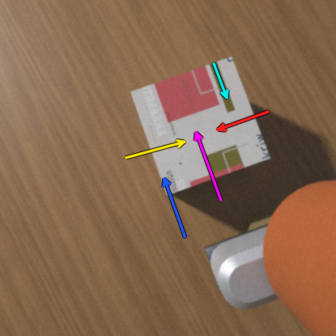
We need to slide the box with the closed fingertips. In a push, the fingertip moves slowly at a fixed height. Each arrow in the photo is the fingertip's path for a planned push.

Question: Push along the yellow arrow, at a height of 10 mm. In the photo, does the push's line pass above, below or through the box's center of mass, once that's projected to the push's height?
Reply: Through it

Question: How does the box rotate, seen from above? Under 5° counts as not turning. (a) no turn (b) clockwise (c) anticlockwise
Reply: a
